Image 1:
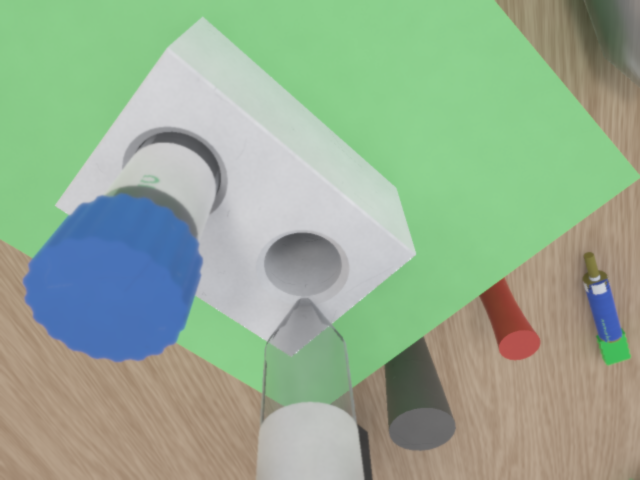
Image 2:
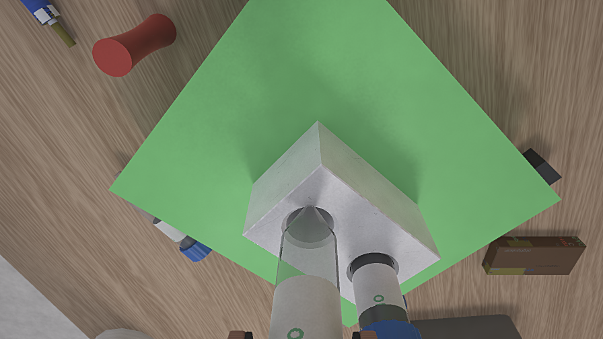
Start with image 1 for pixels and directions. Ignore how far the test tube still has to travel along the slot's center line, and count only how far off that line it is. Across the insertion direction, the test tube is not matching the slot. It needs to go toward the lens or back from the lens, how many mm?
Toward the lens, 12 mm.

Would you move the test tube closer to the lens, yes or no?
Yes

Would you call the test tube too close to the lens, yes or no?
No

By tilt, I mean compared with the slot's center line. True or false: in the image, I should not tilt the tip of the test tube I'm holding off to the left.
True

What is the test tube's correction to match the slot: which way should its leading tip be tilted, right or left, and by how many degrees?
Right, 2 degrees

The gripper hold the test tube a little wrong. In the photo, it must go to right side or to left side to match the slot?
Left side
